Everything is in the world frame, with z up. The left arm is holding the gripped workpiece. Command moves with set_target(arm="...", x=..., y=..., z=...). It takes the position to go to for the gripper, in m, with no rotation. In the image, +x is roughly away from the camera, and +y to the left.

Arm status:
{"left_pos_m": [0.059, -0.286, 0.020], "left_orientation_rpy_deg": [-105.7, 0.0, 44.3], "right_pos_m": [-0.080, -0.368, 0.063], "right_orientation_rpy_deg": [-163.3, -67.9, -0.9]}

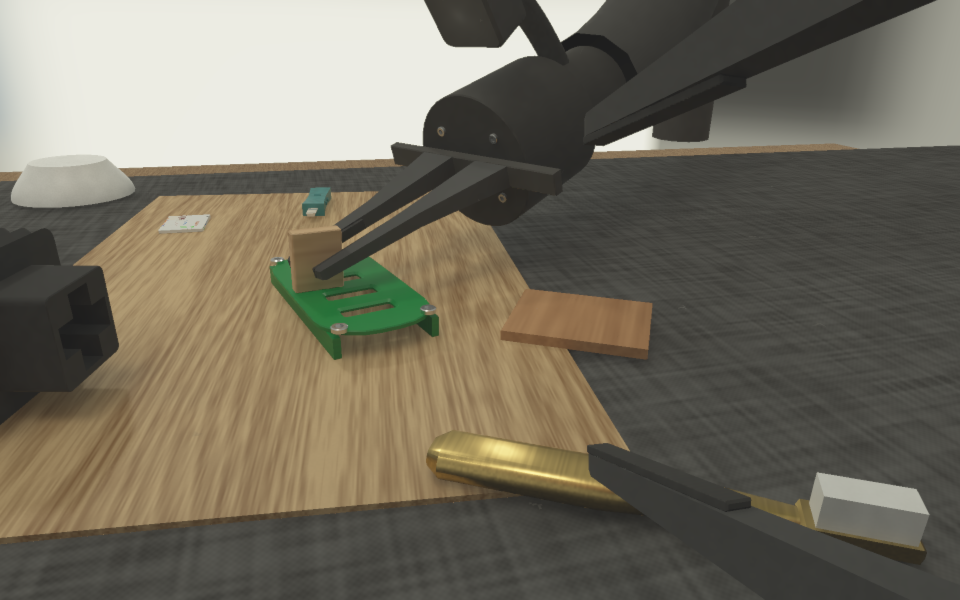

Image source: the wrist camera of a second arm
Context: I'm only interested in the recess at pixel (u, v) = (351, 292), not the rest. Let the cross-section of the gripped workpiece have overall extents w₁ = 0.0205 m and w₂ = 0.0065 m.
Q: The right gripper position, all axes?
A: [-0.080, -0.368, 0.063]
